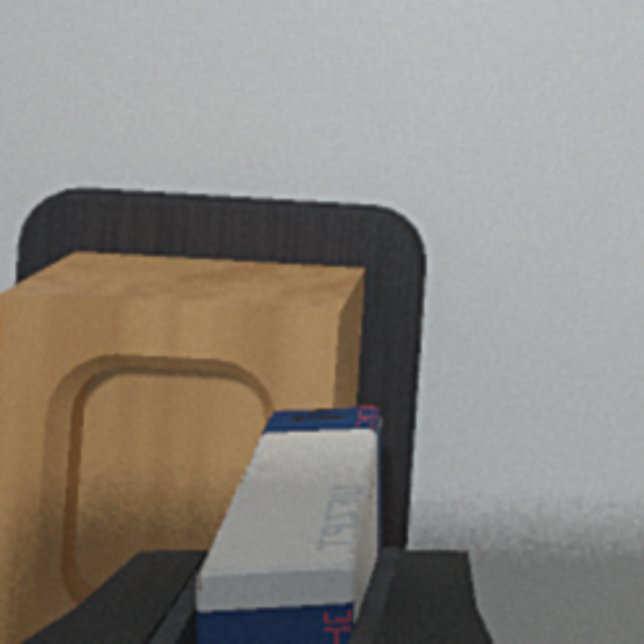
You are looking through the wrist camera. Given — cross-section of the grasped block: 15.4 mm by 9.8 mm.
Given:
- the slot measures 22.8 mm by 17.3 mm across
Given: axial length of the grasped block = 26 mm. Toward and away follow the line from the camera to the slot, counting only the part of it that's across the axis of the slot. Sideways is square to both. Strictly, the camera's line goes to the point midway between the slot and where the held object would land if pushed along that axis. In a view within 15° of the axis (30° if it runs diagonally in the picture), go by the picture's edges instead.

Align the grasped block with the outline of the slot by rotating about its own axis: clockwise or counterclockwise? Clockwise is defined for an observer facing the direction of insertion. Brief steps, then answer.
Across its tip, its midline runs from [268, 496] to [381, 491]
Matched to the slot, that would run from [269, 492] to [381, 494]
So it's rolled about 4° counterclockwise
=> clockwise
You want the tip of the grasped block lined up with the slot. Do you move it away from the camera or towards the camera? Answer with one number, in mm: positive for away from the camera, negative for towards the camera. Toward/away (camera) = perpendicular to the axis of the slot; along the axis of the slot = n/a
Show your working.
Tip at [325, 493], slot at [156, 502]
Gap along the axis ≈ 0.5 mm
Pushed straight in, it lands at [326, 491]
Its miss has a component of 90.5 px towards the camera
Scale that way ≈ 11.31 px/mm
Offset = 90.5 / 11.31 = 8.0 mm
=> 8.0
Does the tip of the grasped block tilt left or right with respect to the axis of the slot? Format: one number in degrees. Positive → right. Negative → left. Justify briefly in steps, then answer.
Tip at [325, 493]
20 mm back along its center line: [291, 628]
If it were straight, that would be at [272, 628]
The difference has a component of 16.4 px right
At about 14.32 px/mm, that's 16.4 / 14.32 = 1.1 mm
Its back end leans asin(1.1 / 20) = 3° that way, so its tip points left
=> -3
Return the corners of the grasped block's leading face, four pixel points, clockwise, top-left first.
[268, 409], [381, 405], [381, 576], [269, 583]
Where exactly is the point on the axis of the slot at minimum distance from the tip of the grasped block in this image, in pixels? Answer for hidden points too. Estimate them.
[154, 505]
